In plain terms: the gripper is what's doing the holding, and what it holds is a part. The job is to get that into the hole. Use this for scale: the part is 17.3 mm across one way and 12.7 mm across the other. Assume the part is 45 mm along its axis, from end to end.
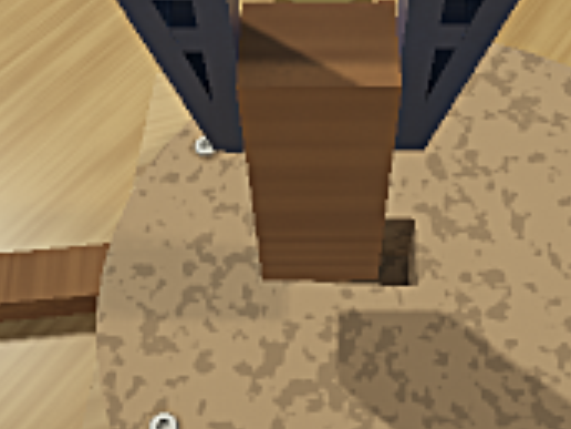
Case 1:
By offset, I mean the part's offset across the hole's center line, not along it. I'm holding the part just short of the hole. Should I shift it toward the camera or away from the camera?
I should shift it away from the camera.
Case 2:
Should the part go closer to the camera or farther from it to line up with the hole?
Farther
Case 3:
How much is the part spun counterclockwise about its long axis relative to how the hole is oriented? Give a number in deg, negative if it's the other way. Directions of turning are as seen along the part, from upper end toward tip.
3
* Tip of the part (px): [319, 242]
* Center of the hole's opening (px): [365, 249]
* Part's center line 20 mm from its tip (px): [319, 169]
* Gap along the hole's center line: 18 mm
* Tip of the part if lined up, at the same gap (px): [370, 197]
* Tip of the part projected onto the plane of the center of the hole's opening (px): [319, 292]
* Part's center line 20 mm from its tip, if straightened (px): [318, 170]
